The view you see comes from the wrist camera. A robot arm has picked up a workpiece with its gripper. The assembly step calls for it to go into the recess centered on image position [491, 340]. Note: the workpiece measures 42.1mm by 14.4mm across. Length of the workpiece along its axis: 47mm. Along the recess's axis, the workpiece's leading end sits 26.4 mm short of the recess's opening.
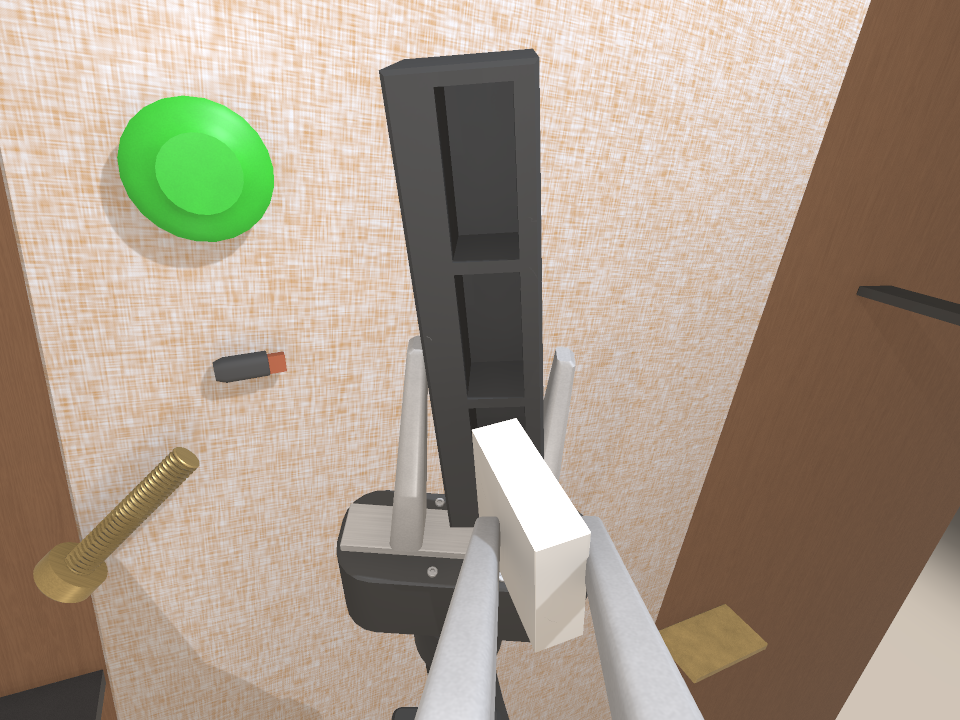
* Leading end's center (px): (496, 474)
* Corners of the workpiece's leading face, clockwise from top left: (471, 429), (516, 417), (518, 512), (479, 524)
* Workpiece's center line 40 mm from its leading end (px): (549, 574)
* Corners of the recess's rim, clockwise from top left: (453, 275), (520, 271), (524, 397), (467, 399)
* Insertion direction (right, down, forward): [0.04, -0.54, 0.84]
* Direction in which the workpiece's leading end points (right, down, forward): [-0.32, -0.49, 0.81]
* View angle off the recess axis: 31°
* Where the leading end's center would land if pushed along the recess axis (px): (497, 421)
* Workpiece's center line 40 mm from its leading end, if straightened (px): (494, 585)

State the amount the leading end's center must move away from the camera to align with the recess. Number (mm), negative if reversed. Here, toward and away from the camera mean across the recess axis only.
-34.5

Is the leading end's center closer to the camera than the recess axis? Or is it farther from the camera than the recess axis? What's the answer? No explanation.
Farther

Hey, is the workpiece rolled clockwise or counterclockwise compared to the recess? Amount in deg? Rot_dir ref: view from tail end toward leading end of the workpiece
Clockwise, 1°

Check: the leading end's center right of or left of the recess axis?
Right

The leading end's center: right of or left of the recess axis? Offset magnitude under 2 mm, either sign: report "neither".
Right

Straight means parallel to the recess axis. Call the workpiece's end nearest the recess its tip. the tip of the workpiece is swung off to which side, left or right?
left

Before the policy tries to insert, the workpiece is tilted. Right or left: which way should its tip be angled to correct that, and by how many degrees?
Right, 21 degrees

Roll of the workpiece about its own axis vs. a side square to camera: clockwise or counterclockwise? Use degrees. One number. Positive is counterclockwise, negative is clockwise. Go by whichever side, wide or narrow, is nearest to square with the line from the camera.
-18

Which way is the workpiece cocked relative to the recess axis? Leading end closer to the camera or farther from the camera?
Farther
